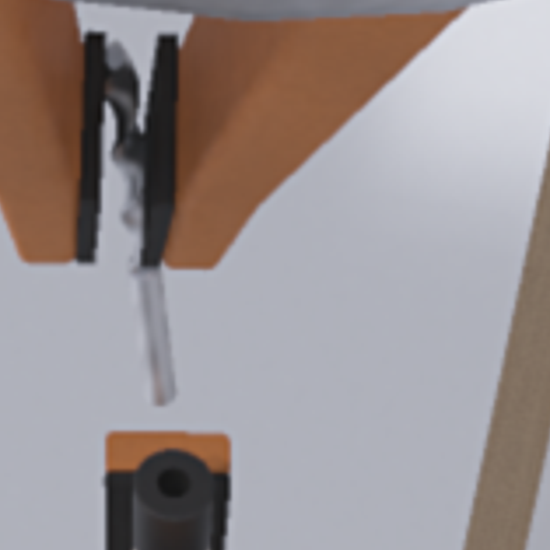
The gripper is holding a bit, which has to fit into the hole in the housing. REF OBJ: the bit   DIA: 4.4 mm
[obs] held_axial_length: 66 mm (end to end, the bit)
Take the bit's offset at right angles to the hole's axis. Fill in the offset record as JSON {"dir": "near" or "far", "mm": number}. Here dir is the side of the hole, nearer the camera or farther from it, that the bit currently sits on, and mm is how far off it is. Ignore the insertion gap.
{"dir": "far", "mm": 6.2}
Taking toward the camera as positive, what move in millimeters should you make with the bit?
6.2 mm
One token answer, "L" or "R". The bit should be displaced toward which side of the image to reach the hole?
R
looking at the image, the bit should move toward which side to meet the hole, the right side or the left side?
the right side
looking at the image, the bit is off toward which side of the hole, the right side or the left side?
the left side
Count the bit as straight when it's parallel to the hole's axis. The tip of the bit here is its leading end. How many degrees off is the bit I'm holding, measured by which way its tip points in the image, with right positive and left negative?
5°
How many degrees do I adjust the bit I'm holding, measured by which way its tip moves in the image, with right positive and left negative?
-5°
